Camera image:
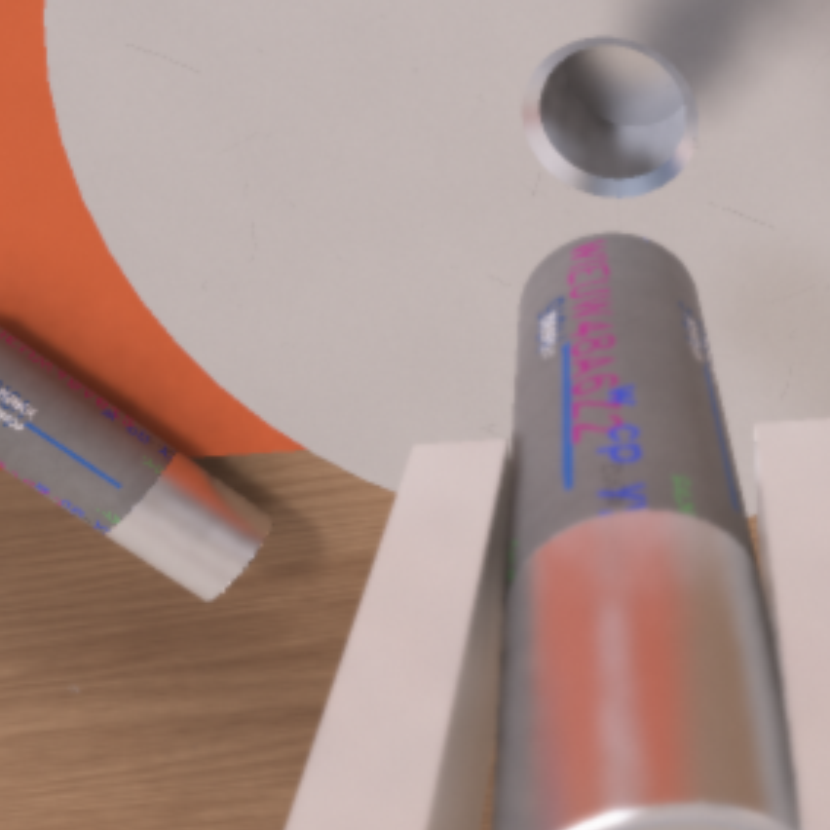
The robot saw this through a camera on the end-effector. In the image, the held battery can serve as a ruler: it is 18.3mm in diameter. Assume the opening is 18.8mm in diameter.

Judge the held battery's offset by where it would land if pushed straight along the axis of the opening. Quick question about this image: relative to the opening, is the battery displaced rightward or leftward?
It's displaced rightward.
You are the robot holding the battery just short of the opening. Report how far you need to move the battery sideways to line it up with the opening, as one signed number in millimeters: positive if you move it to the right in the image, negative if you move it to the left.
-6.4 mm
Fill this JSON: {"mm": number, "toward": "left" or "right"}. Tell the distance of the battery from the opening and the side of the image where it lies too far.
{"mm": 6.4, "toward": "right"}
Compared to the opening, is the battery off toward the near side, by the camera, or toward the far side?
Toward the far side, 3.3 mm.
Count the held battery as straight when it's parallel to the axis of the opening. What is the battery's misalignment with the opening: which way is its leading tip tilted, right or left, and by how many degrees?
Left, 9.7 degrees
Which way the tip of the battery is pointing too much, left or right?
It points too much to the left.
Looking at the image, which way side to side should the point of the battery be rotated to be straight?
Right
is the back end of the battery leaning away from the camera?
no
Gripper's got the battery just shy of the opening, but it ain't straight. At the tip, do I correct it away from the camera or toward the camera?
Toward
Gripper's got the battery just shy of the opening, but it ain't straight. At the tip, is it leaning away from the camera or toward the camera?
Away
